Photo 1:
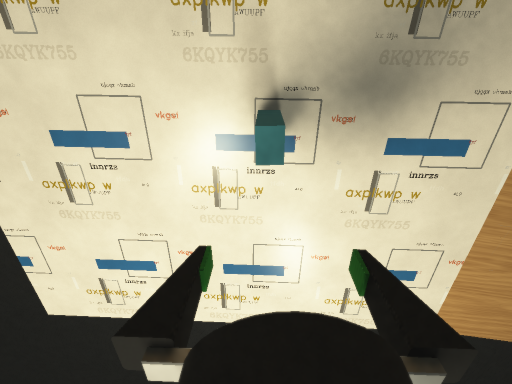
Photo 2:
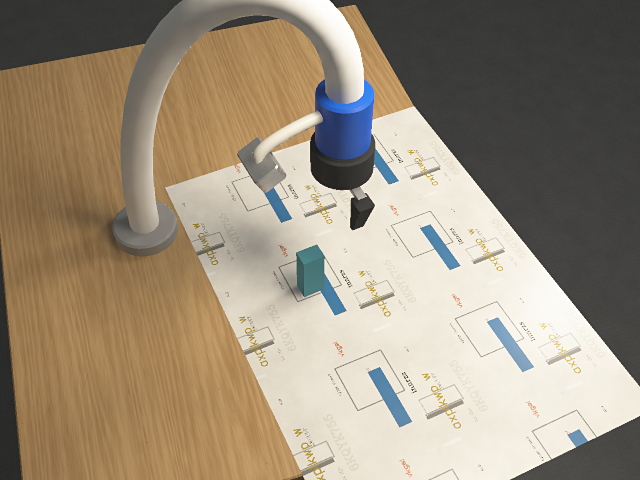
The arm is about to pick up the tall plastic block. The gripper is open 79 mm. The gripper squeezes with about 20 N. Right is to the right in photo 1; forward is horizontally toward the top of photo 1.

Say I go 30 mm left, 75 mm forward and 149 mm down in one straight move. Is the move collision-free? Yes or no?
No
